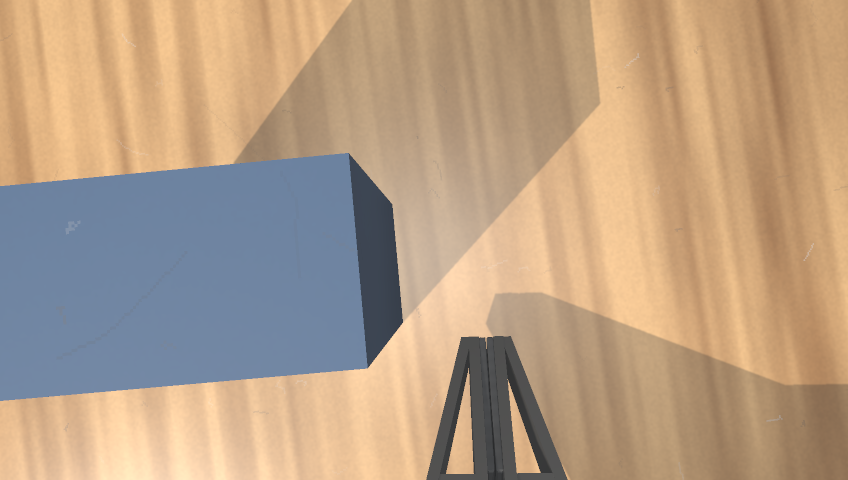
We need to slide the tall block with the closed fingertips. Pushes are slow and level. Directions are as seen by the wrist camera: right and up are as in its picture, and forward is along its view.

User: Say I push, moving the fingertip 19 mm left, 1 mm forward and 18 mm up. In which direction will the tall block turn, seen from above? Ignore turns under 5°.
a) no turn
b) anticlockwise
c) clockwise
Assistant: b

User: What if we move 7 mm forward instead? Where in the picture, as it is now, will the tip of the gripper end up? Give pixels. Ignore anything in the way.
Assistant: (482, 342)

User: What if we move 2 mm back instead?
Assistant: (486, 347)

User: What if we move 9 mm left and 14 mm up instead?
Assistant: (433, 266)

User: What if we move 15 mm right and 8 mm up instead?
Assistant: (569, 301)
